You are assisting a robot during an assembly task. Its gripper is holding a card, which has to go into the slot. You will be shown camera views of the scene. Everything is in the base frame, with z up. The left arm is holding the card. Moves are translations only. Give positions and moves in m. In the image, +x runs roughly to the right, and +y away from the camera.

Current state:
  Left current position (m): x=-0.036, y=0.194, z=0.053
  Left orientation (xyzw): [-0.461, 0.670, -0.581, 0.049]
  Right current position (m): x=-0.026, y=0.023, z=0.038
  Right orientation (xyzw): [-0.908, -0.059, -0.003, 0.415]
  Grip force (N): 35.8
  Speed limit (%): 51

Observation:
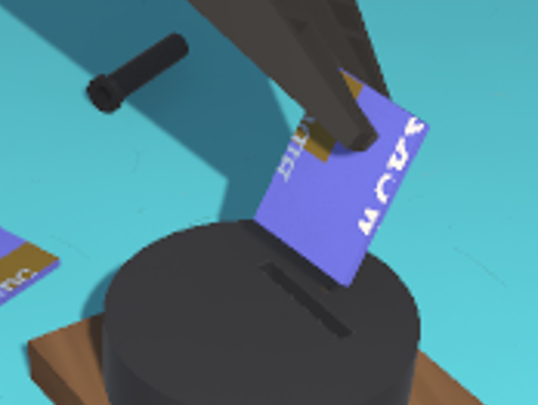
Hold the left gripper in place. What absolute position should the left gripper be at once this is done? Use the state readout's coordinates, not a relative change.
x=-0.036, y=0.194, z=0.053
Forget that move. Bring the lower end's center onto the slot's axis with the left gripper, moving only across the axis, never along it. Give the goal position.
x=-0.034, y=0.190, z=0.053
